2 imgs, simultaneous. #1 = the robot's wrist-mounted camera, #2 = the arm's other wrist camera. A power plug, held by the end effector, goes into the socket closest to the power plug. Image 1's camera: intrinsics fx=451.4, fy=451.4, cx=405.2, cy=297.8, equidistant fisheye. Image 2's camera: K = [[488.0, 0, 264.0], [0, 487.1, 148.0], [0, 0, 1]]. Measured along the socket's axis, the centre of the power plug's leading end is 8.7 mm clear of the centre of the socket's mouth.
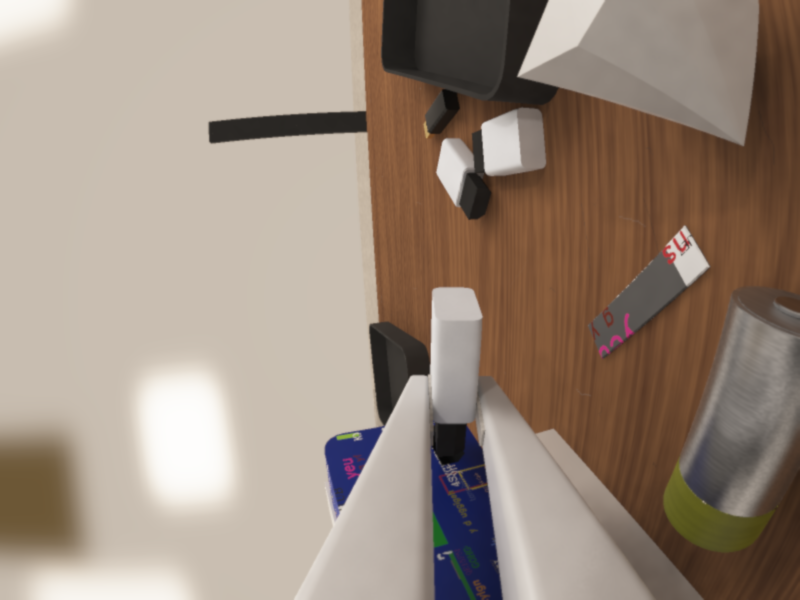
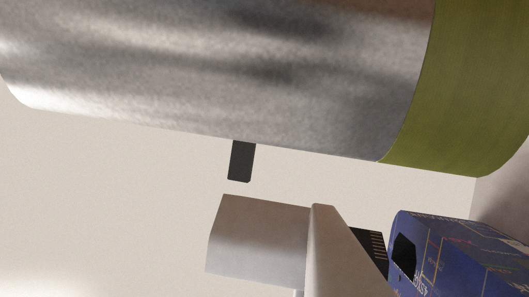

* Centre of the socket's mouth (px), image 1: (444, 443)
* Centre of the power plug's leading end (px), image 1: (449, 436)
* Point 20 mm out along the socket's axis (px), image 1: (447, 401)
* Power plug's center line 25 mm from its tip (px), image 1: (452, 376)
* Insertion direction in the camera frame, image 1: [0.00, 0.91, 0.40]
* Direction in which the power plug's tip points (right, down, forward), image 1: [0.00, 0.94, 0.35]
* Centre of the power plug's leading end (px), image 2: (381, 259)
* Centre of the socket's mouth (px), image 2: (404, 254)
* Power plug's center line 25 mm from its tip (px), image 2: (299, 245)
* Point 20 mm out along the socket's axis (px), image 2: (341, 244)
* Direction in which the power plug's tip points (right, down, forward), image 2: [0.99, 0.17, -0.02]
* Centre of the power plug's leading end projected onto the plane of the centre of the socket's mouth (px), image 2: (409, 263)
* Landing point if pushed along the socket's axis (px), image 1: (447, 454)
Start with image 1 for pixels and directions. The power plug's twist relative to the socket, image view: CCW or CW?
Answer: CW
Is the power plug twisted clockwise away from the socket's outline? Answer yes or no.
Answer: Yes
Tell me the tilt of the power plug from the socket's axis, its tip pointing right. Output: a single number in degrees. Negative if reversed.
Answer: +1
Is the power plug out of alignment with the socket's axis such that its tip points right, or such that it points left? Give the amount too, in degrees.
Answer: Right, 1°
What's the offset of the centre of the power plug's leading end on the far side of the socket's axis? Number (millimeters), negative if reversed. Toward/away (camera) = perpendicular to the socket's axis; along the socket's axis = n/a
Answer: -6
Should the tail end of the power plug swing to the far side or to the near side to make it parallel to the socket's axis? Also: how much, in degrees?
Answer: Near side, 3°
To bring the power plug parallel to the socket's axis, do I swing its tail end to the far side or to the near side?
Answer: Near side
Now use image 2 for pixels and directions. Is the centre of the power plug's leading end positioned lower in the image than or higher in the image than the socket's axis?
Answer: Lower
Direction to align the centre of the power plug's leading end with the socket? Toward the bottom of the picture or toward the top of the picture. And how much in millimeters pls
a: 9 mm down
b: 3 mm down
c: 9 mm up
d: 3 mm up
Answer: d
